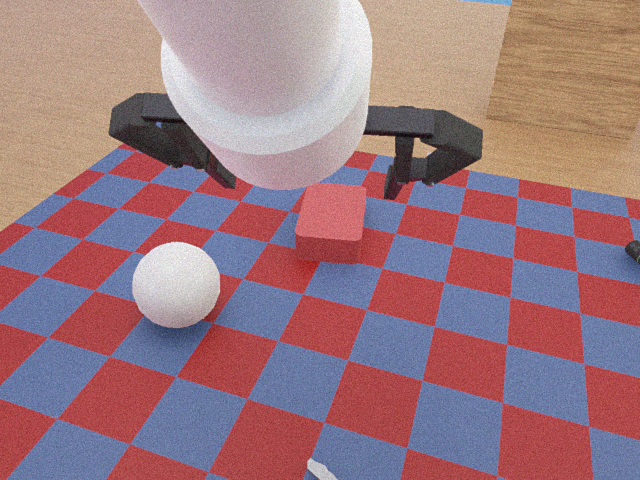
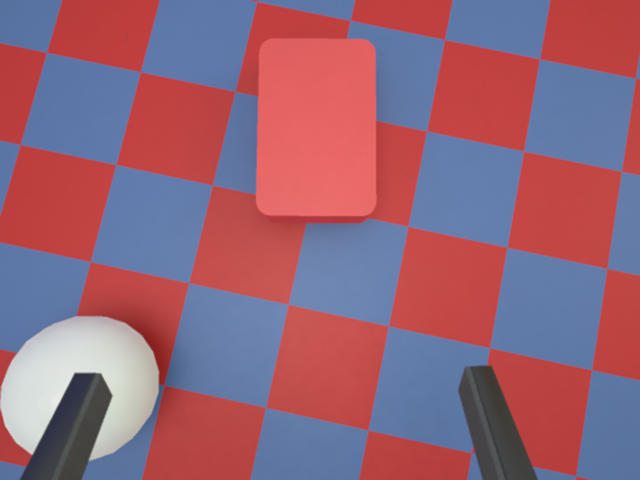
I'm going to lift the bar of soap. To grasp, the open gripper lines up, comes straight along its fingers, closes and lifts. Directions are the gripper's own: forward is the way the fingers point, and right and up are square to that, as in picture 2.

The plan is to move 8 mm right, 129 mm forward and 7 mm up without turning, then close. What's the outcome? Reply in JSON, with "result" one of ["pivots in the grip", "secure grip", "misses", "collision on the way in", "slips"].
{"result": "secure grip"}

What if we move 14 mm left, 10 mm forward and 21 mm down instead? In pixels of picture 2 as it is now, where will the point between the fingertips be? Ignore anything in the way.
(244, 391)

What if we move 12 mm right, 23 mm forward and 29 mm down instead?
(326, 373)

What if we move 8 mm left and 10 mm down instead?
(259, 401)

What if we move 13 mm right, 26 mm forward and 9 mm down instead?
(328, 328)

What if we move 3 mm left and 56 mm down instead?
(286, 474)

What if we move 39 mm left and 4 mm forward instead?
(145, 370)

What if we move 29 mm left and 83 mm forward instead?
(222, 208)
